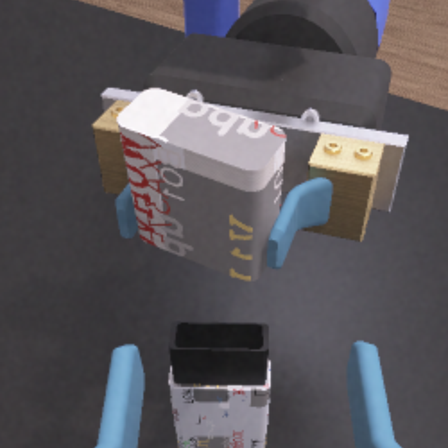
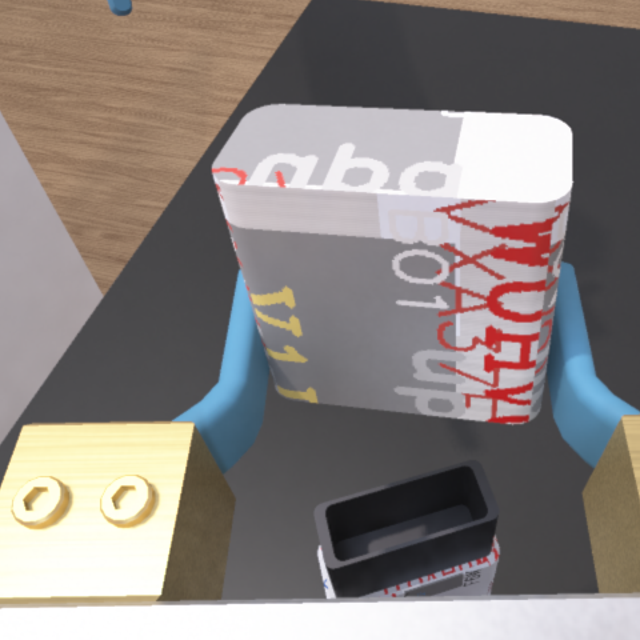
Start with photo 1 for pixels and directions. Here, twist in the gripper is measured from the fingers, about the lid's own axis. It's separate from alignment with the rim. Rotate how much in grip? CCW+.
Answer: +10°

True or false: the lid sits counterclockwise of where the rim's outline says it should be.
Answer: False.

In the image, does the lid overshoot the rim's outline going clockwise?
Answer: Yes.

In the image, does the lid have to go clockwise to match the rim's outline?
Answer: No.

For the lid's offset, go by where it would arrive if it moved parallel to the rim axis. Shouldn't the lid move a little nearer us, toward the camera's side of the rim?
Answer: No

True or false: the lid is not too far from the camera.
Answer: True

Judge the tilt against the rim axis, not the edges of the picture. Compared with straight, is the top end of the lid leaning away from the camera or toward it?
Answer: Toward

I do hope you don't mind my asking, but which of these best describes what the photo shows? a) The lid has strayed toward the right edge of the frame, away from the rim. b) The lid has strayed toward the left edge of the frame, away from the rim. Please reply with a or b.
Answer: b
